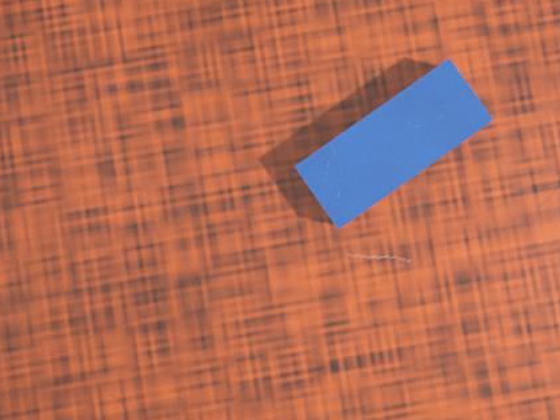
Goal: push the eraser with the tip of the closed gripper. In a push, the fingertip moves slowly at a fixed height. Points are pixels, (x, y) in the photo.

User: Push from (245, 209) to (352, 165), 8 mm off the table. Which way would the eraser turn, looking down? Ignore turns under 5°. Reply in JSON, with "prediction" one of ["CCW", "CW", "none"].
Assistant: {"prediction": "none"}
